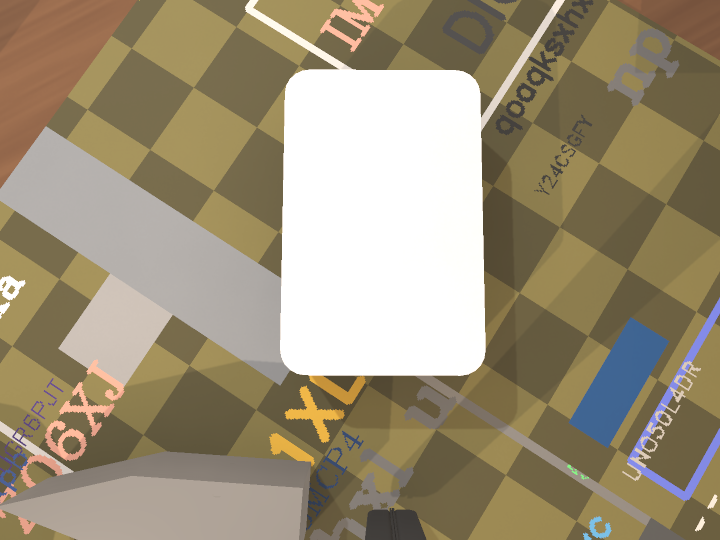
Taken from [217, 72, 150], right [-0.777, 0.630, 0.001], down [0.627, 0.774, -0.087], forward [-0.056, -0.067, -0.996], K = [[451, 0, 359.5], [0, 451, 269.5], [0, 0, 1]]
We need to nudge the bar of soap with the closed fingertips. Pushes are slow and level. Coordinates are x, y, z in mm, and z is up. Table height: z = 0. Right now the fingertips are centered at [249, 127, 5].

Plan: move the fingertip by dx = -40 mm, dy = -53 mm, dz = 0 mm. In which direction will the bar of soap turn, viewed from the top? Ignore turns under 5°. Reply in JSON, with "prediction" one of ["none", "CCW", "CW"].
{"prediction": "none"}

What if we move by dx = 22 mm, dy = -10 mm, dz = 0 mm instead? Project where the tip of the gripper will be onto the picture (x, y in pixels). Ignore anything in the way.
[316, 538]
